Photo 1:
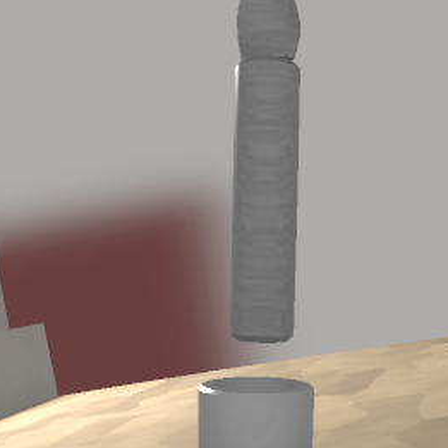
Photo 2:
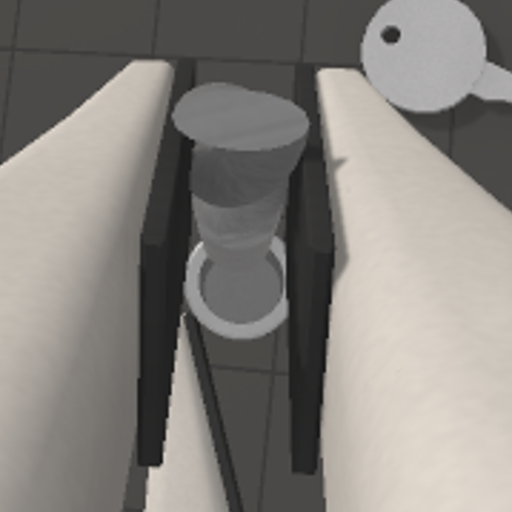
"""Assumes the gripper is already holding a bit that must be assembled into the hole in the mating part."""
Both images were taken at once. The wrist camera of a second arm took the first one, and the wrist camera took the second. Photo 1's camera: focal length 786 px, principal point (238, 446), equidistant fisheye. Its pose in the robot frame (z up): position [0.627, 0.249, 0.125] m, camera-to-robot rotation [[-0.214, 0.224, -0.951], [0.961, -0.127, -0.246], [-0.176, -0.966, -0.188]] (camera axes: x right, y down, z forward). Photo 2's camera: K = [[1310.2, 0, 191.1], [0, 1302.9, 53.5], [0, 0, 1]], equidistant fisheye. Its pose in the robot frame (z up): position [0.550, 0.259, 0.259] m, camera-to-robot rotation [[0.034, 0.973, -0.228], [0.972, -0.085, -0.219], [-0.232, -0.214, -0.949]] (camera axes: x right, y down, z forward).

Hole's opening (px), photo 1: (256, 384)
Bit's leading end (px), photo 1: (261, 340)
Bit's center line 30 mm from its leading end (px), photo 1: (267, 84)
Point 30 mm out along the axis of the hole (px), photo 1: (259, 114)
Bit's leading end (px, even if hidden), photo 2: (236, 238)
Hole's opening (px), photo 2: (241, 281)
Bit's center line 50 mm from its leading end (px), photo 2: (238, 176)
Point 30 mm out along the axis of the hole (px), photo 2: (239, 263)
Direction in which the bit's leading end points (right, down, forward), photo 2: [0.03, 0.23, 0.97]
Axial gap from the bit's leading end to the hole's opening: 5 mm
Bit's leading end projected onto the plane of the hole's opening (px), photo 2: (237, 242)
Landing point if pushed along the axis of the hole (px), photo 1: (260, 378)

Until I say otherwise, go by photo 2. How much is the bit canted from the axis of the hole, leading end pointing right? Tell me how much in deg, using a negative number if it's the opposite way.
-1

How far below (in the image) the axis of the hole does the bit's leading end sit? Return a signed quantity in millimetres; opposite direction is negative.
-4
